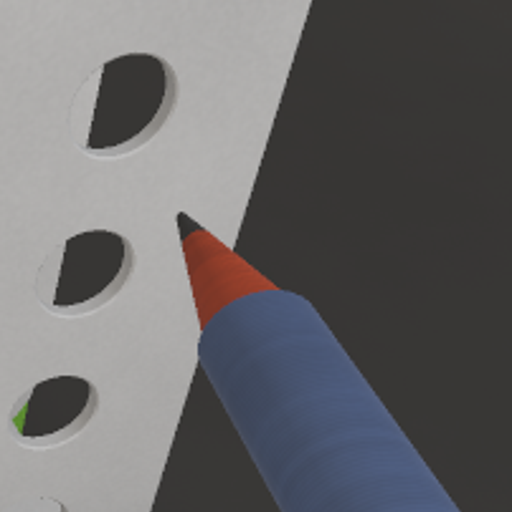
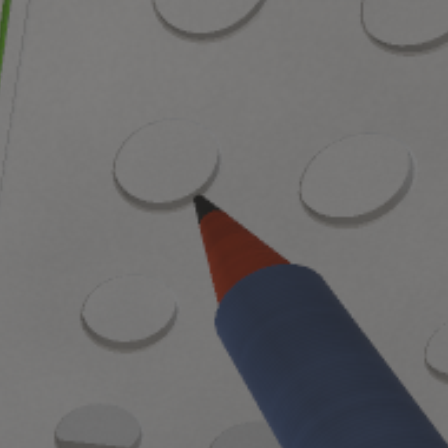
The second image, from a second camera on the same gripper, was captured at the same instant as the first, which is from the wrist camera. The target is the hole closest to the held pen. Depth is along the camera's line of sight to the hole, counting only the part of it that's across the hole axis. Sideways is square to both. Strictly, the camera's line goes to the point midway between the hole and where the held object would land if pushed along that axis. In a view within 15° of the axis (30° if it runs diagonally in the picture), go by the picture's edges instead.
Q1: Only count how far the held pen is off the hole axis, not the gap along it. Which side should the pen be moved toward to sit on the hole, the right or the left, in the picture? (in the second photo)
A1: left
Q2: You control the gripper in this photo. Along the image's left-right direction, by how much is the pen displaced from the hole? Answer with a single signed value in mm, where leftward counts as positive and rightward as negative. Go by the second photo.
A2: -2.3 mm
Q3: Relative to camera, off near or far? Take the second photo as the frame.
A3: Near
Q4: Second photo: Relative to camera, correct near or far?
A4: Far
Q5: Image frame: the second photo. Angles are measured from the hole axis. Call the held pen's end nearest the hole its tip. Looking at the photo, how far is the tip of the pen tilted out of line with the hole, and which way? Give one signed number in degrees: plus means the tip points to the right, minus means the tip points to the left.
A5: -9°
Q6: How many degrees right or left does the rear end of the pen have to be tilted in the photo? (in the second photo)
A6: 9° left.
